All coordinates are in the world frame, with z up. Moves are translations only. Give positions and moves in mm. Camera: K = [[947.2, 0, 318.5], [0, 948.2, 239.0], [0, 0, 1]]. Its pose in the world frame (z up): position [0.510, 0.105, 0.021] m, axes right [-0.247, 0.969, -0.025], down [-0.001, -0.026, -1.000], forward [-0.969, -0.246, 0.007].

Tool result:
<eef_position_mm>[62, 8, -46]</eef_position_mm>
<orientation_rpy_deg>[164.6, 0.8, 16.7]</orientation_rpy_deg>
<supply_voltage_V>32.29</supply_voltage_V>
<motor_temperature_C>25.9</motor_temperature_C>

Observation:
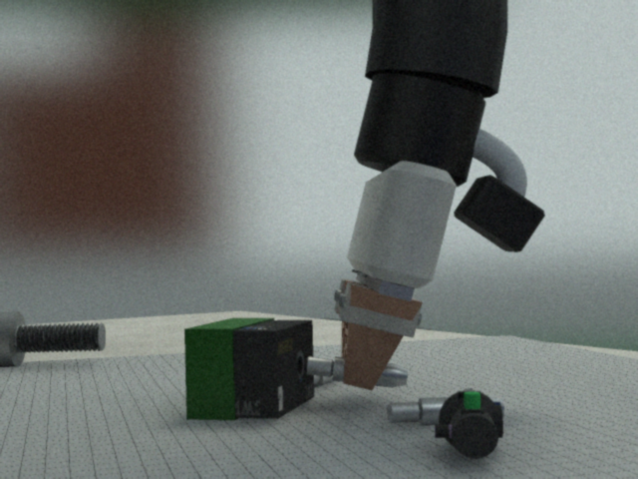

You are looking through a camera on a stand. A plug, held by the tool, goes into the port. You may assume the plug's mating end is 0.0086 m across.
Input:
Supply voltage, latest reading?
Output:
32.29 V
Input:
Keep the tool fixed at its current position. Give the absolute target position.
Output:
[62, 8, -46]
